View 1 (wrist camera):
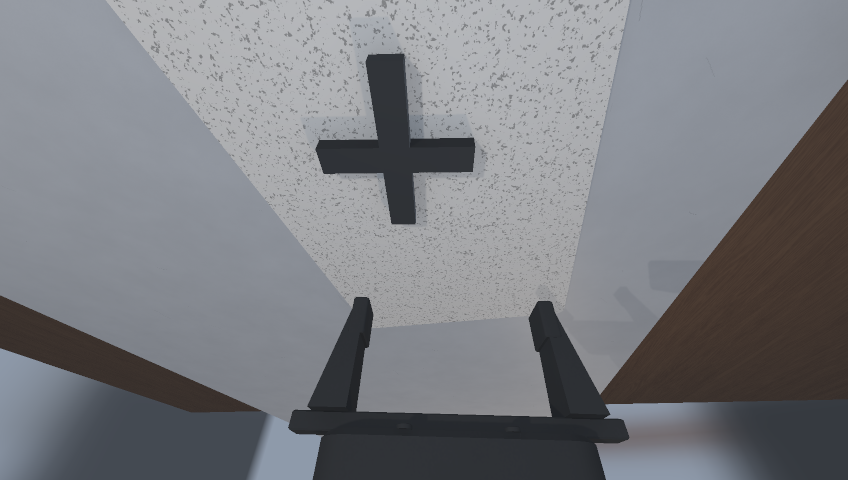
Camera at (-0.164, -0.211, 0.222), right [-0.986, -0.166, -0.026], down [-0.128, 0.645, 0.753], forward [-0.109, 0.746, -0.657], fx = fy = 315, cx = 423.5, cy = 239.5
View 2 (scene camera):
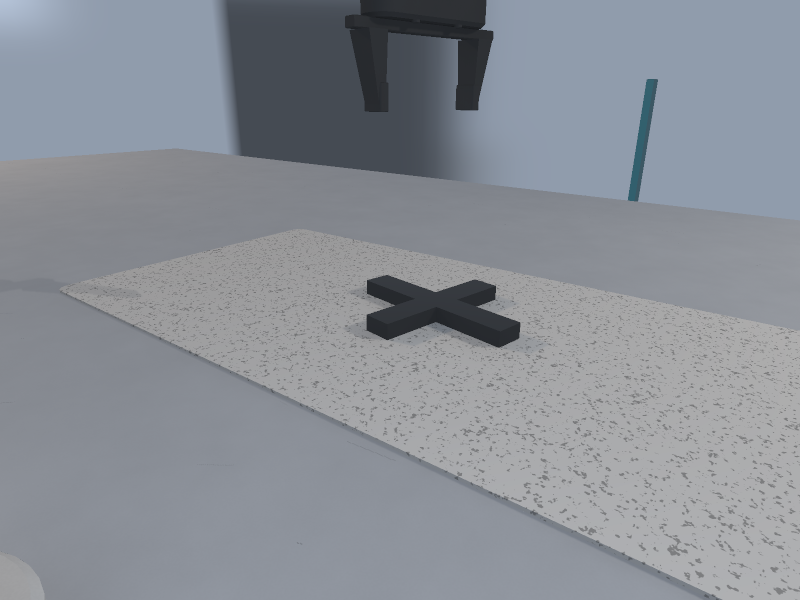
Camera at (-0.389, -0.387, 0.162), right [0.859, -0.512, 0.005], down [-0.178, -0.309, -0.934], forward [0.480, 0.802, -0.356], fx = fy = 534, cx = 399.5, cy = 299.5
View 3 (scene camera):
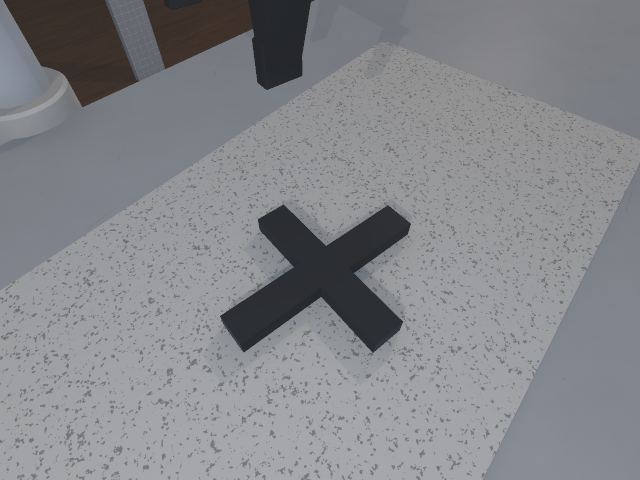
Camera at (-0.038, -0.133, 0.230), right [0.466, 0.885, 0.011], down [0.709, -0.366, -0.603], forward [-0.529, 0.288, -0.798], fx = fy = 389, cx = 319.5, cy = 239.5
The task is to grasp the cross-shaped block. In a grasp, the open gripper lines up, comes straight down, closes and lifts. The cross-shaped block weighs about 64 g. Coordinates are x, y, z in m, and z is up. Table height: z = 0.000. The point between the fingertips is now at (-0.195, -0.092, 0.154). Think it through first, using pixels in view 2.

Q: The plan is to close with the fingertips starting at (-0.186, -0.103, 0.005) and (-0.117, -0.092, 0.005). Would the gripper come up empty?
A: Open fingertips: (439, 333) and (502, 309)
Their height above the table: 0.005 m
Way in: clear.
The fingers overlap it by 0.008 m from their tips.
Width at the pads: 0.023 m
Once gripped, the pads press on it head-on.
Weight: about 64 g
Center of mass: (435, 306), 0.036 m horizontally from the middle of where it's gripped
The pads can hold that.
Answer: No.
